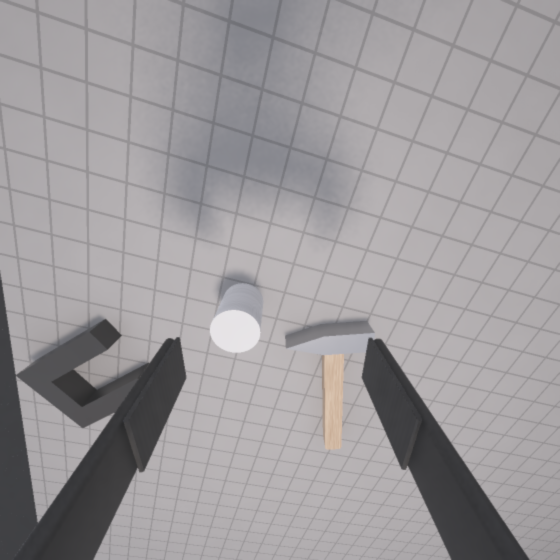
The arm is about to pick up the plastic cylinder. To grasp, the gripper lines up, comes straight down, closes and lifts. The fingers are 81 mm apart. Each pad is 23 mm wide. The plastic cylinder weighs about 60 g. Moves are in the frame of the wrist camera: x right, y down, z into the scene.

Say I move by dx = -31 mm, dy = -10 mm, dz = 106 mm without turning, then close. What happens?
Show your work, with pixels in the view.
Open fingertips: (195, 308) and (287, 308)
Their height above the table: 28 mm
Way in: clear.
The fingers overlap it by 25 mm from their tips.
Width at the pads: 39 mm
Once gripped, the pads press on it head-on.
Weight: about 60 g
Center of mass: (239, 315), 8 mm horizontally from the middle of where it's gripped
The pads can hold that.
Answer: It's held firmly, and lifts cleanly.

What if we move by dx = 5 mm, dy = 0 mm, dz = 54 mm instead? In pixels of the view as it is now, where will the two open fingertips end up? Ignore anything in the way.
(222, 332) and (343, 332)

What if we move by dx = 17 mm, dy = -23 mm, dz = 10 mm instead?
(225, 304) and (390, 305)

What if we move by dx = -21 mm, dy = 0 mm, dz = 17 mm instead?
(155, 347) and (311, 347)

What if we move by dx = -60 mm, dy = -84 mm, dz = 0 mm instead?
(49, 169) and (231, 172)
